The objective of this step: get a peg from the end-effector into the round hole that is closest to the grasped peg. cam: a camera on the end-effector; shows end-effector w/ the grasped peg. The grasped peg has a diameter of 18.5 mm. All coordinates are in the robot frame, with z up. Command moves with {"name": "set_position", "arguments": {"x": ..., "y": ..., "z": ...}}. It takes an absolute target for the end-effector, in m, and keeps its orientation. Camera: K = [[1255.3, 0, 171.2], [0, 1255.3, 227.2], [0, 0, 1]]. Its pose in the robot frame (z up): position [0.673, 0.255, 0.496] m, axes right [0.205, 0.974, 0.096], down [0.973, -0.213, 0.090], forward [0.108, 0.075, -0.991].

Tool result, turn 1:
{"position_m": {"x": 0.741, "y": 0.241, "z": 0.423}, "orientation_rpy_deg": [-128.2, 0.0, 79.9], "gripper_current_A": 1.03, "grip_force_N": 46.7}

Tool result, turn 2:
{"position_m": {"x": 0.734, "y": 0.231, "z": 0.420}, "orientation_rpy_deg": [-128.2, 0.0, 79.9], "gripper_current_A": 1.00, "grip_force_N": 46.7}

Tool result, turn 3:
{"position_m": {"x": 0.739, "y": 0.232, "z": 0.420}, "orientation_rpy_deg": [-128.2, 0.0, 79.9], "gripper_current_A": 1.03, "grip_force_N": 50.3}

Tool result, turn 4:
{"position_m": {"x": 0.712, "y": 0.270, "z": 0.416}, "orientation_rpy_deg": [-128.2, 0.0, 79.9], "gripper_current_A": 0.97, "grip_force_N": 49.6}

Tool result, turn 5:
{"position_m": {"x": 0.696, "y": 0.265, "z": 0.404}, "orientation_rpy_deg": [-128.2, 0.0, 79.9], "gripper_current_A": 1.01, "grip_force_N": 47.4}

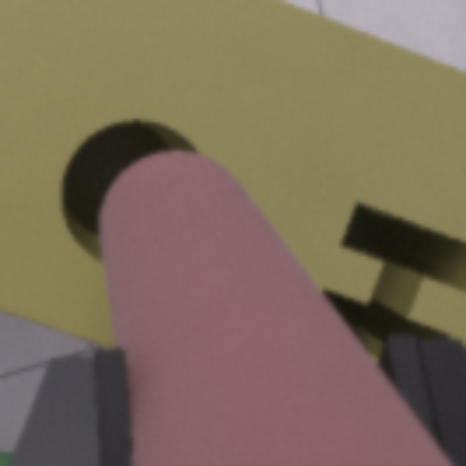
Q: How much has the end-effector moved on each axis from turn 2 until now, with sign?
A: {"x": -0.038, "y": 0.034, "z": -0.016}
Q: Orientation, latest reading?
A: [-128.2, 0.0, 79.9]
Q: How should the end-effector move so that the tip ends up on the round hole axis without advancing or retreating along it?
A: {"name": "set_position", "arguments": {"x": 0.693, "y": 0.262, "z": 0.404}}
